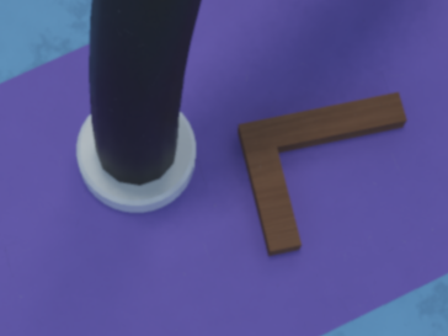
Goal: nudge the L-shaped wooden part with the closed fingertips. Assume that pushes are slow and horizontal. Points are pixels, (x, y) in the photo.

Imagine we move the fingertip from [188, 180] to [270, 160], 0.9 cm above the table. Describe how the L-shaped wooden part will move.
It slides along with almost no turn.
